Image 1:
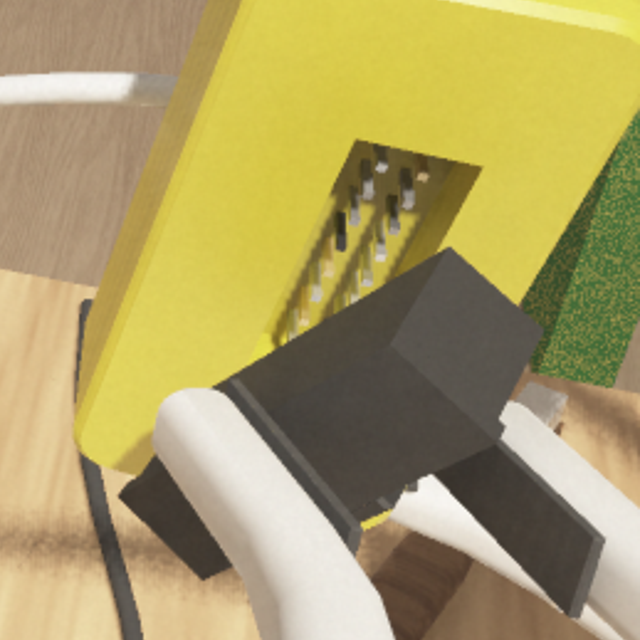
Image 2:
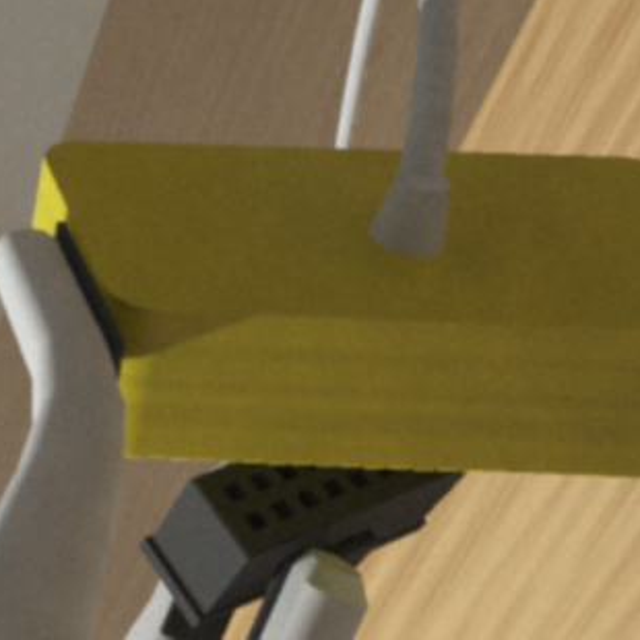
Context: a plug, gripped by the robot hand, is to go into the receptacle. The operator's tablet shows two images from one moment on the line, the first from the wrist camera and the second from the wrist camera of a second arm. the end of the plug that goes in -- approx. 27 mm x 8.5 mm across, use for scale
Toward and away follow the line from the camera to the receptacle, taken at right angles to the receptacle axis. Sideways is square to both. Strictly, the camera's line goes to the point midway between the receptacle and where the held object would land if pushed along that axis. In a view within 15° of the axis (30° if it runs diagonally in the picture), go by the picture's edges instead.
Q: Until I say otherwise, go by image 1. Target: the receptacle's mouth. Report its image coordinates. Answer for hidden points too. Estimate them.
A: (354, 277)
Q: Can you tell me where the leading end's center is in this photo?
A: (356, 364)
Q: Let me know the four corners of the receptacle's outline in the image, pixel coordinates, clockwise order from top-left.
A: (355, 138), (484, 166), (354, 402), (243, 373)
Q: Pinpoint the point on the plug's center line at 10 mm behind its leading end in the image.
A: (312, 434)
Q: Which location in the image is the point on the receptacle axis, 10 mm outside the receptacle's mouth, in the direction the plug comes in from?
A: (359, 359)
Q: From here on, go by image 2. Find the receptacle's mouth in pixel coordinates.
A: (362, 383)
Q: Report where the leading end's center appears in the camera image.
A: (334, 469)
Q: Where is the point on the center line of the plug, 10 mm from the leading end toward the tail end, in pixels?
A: (297, 516)
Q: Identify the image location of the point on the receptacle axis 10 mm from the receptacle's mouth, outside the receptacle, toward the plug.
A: (337, 466)
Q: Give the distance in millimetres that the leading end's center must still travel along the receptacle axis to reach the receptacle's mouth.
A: 11 mm
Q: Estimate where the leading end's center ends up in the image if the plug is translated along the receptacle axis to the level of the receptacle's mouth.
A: (361, 381)
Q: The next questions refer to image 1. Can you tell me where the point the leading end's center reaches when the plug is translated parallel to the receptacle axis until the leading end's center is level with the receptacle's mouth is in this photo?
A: (351, 276)
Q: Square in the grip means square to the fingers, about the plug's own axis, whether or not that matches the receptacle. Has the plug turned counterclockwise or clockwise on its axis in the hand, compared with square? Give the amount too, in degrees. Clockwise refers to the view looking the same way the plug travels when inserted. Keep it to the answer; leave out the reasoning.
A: 25° clockwise
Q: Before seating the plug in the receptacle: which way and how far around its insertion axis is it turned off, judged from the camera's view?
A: clockwise 24°
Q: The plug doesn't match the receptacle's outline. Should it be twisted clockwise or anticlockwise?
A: anticlockwise
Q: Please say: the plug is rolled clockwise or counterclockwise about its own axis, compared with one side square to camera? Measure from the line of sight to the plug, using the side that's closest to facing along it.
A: Clockwise
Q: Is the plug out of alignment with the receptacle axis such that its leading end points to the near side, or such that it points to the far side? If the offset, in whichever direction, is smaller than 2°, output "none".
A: Far side
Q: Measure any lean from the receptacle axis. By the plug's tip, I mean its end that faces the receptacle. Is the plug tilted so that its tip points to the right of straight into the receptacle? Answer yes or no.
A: yes
